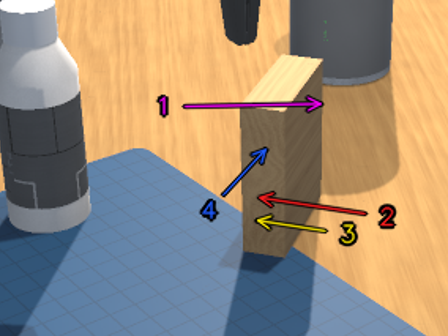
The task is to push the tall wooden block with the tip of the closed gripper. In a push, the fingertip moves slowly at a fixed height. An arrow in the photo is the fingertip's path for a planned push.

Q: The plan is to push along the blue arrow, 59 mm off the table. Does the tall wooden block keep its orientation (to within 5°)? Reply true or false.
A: true
